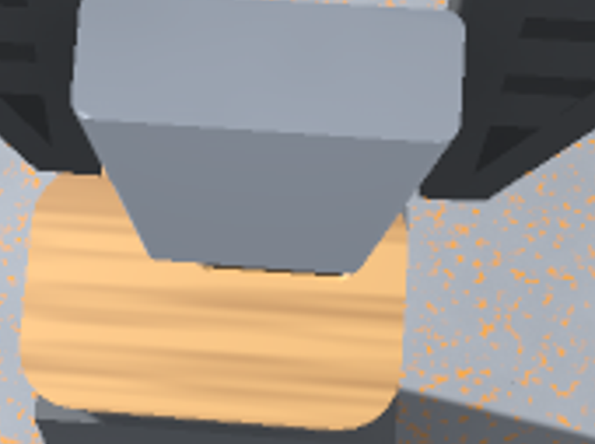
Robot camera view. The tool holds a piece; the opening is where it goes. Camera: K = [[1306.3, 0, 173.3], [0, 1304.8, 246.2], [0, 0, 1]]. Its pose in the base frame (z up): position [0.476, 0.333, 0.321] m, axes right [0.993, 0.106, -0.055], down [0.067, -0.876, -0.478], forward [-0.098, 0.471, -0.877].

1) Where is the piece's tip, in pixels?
x=255, y=229
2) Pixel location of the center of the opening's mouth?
x=276, y=247
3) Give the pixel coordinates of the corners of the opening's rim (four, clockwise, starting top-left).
x=208, y=217, x=348, y=227, x=345, y=276, x=204, y=266
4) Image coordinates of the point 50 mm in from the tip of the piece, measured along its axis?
x=263, y=123
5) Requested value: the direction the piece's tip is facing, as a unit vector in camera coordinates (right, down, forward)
[0.05, 0.14, 0.99]
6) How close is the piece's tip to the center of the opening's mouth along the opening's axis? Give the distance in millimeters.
Can't tell exactly from nearly end-on: probably 59 to 83 mm. A look from the side would settle it.
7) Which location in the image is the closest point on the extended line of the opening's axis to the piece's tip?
x=269, y=138
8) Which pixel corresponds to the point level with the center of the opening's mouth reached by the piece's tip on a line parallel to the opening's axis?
x=267, y=307
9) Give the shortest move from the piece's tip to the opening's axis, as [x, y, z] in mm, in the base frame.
[0.8, 9.9, 3.6]
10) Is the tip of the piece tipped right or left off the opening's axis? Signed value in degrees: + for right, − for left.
-2.1
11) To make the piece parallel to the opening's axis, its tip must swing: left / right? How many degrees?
right, 2.1°
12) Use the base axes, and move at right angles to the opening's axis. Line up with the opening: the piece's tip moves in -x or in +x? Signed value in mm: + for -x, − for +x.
-0.8
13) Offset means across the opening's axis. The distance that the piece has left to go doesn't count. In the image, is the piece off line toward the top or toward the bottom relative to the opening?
Toward the bottom
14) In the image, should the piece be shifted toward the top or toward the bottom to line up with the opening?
Toward the top
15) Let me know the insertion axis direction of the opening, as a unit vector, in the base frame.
[0.00, 0.34, -0.94]
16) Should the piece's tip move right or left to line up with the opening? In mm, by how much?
right, 1.7 mm
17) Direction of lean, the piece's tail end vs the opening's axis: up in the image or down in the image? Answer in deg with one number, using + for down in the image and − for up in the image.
0.6
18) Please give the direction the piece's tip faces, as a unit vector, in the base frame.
[-0.04, 0.34, -0.94]
